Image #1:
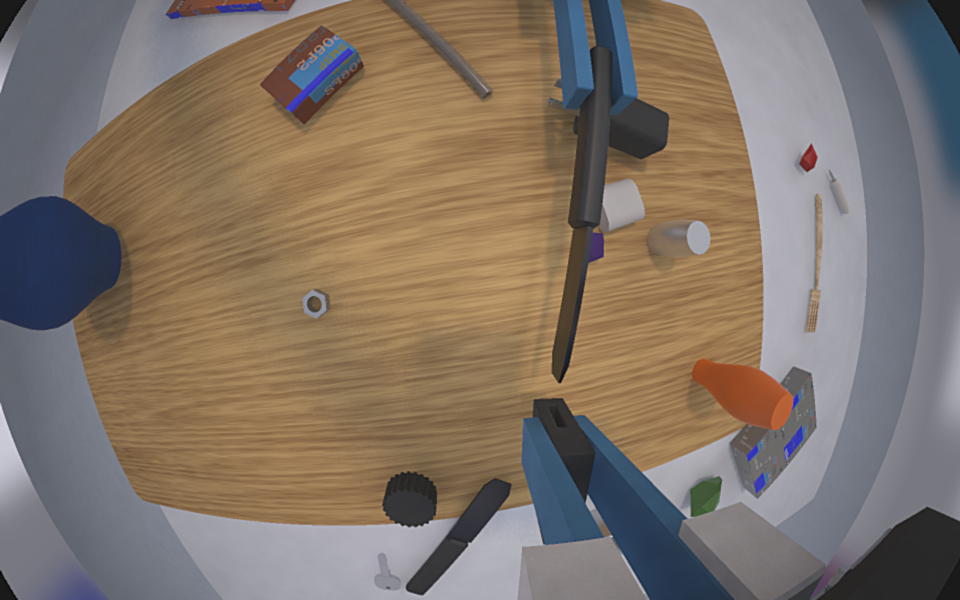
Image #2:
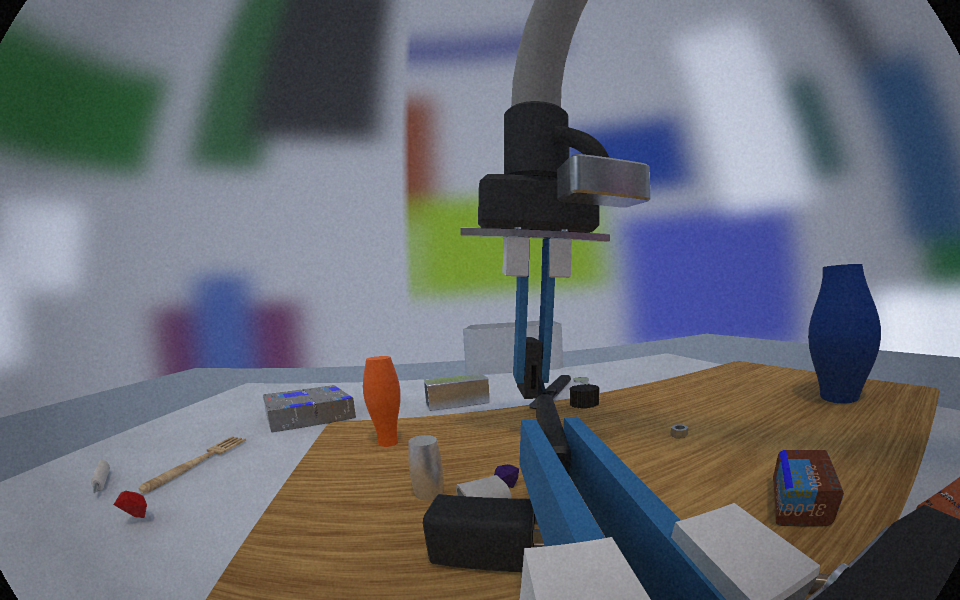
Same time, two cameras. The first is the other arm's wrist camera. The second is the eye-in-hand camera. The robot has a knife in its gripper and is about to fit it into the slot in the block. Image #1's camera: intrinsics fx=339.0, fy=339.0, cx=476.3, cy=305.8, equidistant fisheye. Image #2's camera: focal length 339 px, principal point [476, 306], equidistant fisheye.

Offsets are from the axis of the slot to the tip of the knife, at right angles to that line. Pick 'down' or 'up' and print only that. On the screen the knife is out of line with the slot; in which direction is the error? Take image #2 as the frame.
down
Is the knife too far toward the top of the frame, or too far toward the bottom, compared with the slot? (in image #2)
Too far toward the bottom
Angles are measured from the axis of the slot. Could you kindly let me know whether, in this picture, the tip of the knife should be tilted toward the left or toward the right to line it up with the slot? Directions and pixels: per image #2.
The tip should be tilted toward the left.
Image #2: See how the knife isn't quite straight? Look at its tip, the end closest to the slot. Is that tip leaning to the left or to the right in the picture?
Right
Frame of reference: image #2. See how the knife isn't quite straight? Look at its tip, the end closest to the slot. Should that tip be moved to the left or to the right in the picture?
Left
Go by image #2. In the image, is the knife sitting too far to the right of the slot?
Yes
